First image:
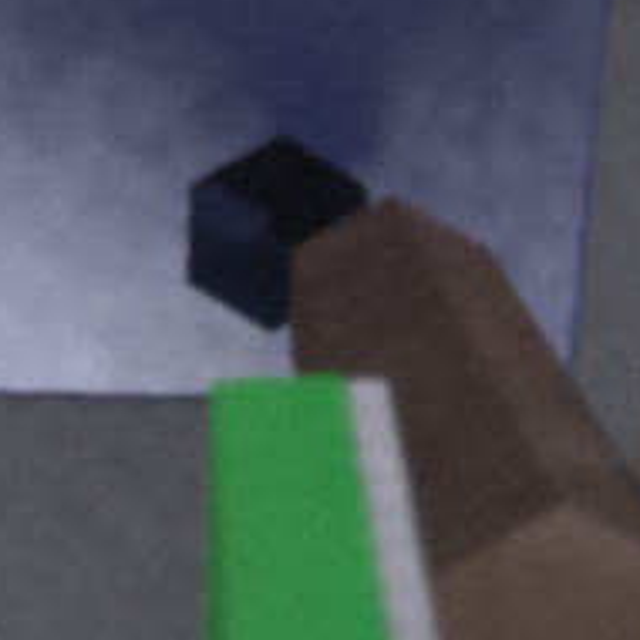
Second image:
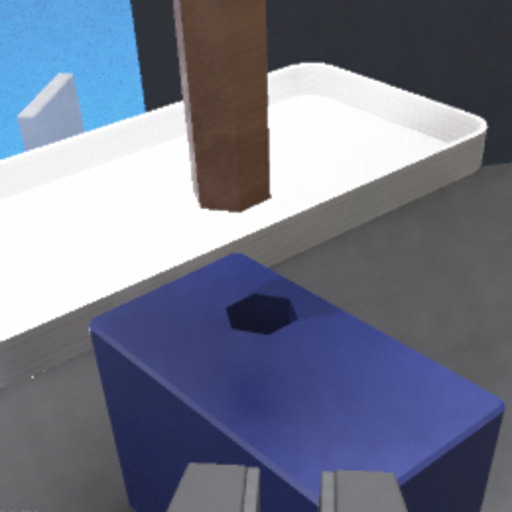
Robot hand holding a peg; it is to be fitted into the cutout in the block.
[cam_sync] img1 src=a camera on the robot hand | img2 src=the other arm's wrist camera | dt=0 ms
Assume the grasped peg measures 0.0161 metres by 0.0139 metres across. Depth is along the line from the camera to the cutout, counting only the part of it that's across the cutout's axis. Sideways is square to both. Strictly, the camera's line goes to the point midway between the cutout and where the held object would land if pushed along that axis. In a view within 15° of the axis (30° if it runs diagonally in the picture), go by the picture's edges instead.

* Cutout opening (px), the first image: (276, 235)
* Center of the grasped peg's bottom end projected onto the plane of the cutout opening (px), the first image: (346, 216)
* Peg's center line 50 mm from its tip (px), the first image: (507, 551)
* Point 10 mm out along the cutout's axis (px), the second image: (259, 272)
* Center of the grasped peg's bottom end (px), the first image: (388, 303)
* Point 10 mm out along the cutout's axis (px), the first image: (289, 268)
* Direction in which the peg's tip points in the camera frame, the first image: [-0.02, -0.33, 0.94]
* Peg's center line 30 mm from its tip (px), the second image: (219, 22)
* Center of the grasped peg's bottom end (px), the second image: (231, 194)
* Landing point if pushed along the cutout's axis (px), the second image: (239, 306)
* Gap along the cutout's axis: 25.2 mm
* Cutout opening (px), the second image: (261, 313)
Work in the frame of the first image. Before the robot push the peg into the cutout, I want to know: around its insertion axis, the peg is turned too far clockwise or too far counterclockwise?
Too far counterclockwise
